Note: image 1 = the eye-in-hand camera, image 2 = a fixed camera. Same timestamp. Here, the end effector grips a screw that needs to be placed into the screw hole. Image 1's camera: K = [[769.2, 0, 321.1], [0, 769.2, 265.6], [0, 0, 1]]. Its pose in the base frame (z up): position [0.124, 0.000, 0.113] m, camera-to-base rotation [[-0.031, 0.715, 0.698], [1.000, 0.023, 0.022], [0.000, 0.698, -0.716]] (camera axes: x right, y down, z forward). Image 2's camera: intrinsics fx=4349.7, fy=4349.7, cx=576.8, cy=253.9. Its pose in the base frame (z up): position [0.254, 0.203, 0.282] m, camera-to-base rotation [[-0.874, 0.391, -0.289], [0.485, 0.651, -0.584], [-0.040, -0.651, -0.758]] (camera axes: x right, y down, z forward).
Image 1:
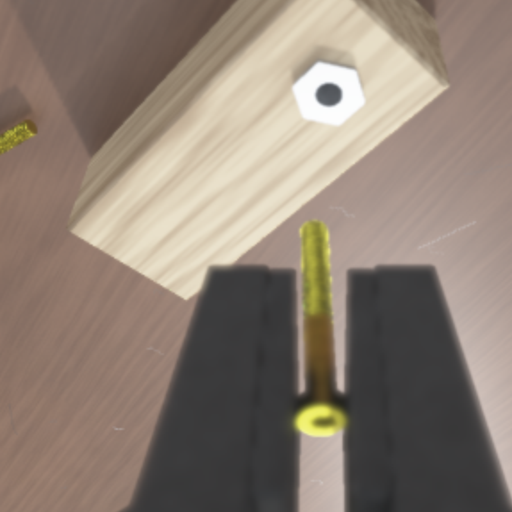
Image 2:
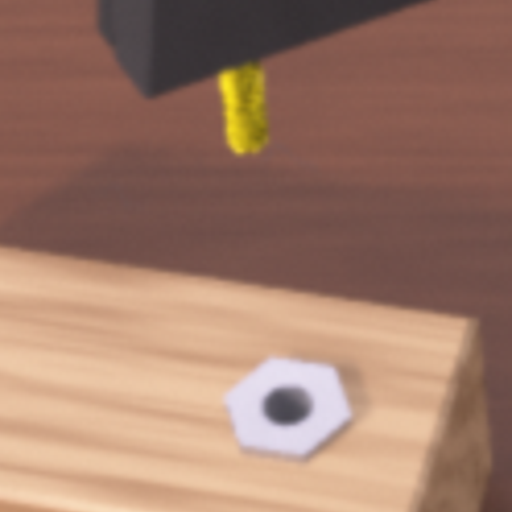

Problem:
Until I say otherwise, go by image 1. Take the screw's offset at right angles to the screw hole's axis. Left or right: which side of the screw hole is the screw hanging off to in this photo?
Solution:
left
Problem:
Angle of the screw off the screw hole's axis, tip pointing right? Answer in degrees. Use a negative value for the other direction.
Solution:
-2
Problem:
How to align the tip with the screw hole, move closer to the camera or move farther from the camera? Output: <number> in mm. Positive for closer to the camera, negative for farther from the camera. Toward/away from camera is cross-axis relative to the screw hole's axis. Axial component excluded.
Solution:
-0.7
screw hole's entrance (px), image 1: (329, 94)
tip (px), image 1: (314, 229)
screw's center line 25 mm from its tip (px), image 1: (322, 419)
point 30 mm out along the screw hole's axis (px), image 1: (330, 242)
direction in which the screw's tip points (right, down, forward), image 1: [-0.03, -0.69, 0.72]
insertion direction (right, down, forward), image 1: [0.00, -0.70, 0.72]
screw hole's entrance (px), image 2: (287, 405)
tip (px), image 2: (248, 138)
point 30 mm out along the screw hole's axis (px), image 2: (249, 145)
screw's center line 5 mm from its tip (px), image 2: (243, 92)
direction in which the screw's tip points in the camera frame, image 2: [0.02, 0.63, 0.78]
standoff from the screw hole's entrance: 28.7 mm
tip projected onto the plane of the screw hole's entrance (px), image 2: (284, 386)
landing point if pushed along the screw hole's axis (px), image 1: (315, 90)
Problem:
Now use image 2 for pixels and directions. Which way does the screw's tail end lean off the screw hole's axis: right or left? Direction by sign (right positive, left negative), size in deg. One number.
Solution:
1
